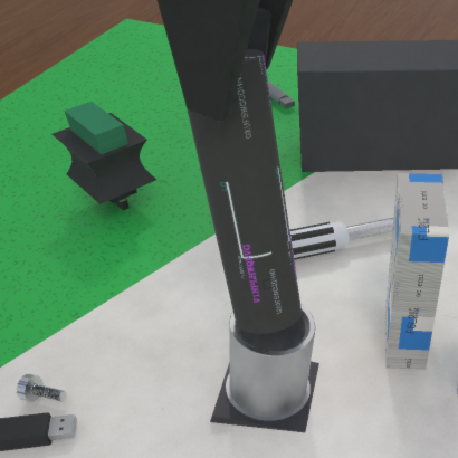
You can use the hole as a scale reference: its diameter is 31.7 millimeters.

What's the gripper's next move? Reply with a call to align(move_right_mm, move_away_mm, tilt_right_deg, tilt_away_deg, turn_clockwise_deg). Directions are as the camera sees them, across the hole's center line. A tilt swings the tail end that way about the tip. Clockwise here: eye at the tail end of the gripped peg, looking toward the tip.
align(2.3, -0.8, 12, -13, 0)
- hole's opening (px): [272, 323]
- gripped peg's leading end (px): [268, 314]
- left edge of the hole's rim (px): [239, 321]
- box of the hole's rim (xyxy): [239, 300, 305, 348]
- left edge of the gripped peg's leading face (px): [235, 318]
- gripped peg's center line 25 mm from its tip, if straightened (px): [271, 274]
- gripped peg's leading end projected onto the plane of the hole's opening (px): [268, 322]
